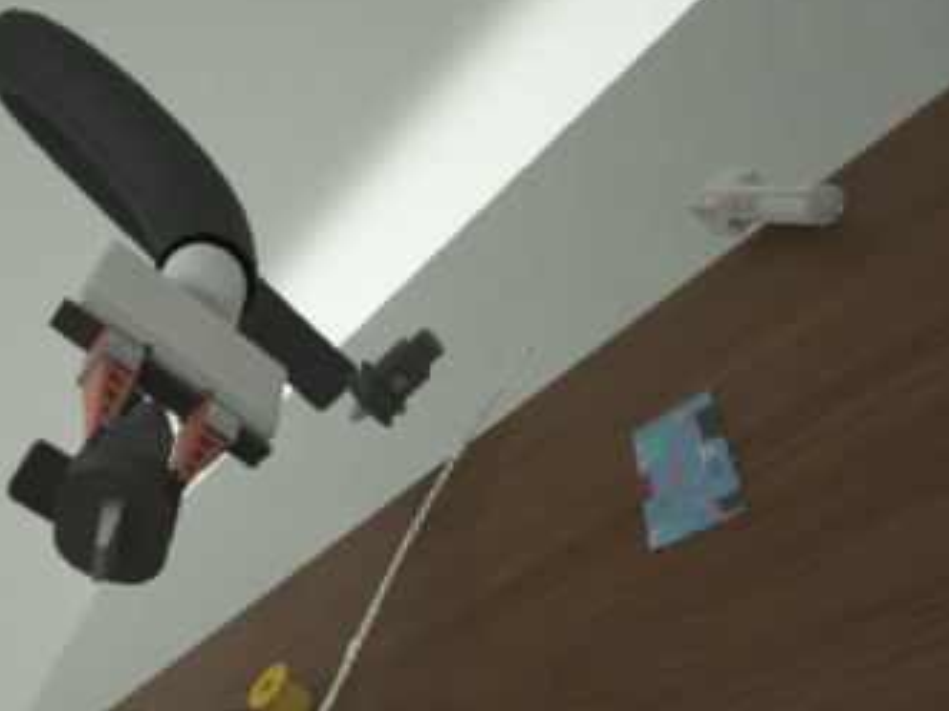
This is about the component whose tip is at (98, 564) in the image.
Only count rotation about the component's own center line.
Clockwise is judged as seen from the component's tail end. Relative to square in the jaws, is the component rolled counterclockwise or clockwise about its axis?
clockwise
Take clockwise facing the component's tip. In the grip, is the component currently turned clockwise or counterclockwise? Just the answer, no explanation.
counterclockwise
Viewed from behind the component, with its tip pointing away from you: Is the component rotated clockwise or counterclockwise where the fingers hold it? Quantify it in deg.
clockwise, 25°
